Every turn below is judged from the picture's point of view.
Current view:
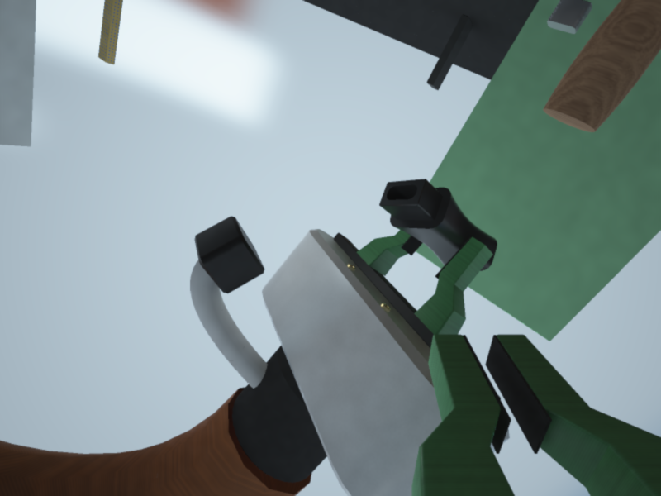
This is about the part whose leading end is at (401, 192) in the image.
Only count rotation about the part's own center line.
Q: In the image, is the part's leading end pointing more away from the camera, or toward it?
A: toward

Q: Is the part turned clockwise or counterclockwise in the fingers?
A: counterclockwise
